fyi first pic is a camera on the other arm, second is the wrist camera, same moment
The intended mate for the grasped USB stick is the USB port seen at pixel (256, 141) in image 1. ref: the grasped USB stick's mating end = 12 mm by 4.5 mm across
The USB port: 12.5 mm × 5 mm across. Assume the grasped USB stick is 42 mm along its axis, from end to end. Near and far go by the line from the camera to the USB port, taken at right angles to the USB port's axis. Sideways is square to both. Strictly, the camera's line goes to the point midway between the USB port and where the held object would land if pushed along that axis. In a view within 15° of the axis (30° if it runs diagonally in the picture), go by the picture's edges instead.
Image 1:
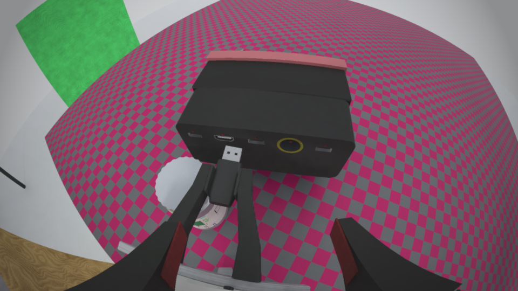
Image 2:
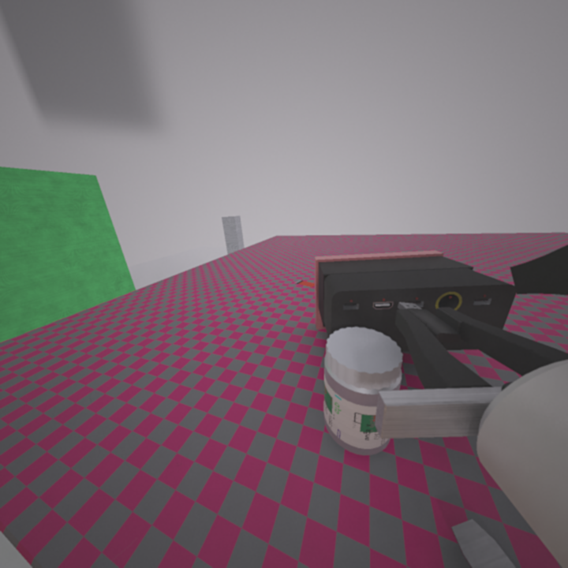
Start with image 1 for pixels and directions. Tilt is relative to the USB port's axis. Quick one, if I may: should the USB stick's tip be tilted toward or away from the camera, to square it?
Toward

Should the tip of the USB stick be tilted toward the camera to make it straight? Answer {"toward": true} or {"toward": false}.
{"toward": true}

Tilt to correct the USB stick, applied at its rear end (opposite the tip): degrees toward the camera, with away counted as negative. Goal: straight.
-2.4°

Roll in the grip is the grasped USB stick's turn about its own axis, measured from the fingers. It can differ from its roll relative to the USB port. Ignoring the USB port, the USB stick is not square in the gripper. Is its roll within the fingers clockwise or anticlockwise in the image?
Clockwise

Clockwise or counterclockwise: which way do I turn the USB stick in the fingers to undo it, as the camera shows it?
counterclockwise

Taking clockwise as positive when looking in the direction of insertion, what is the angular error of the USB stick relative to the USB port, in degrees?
9.0°

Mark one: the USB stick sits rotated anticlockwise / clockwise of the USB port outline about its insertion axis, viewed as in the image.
clockwise

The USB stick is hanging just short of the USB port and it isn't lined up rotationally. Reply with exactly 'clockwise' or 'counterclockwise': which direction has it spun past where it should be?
clockwise

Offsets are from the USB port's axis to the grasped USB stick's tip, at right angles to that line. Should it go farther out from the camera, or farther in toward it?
Farther out from the camera, 2 mm.

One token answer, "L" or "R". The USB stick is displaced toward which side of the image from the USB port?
L

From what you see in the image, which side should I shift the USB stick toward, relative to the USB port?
The right
